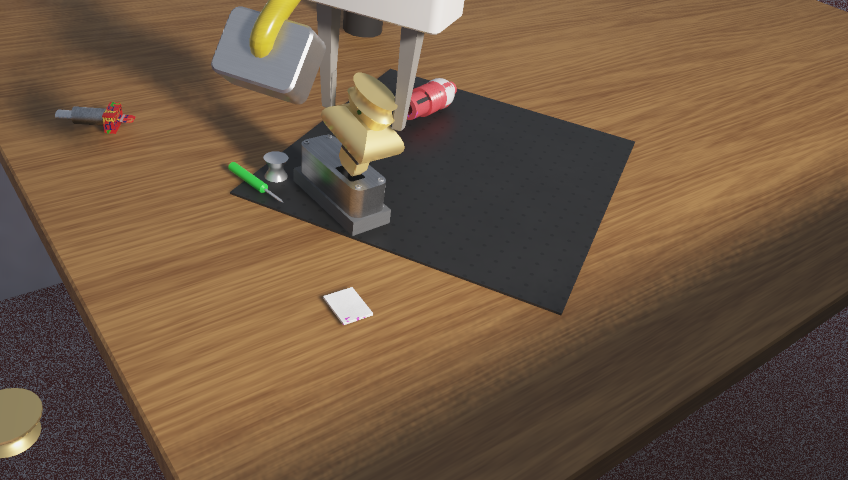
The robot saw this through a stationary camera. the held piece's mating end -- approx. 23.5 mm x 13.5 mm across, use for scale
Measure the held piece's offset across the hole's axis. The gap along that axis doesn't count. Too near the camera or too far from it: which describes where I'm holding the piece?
Too near the camera.
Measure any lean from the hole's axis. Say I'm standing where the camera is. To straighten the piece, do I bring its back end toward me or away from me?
Away
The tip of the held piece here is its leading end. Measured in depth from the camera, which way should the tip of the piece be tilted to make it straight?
Toward the camera
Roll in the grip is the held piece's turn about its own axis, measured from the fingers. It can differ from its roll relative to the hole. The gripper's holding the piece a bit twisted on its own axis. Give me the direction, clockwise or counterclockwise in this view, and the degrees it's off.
Clockwise, 27°
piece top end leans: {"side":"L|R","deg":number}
{"side":"R","deg":11}
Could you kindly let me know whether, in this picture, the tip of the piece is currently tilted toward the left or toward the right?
The tip is tilted toward the left.
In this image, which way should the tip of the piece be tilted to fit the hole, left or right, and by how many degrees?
Right, 11 degrees
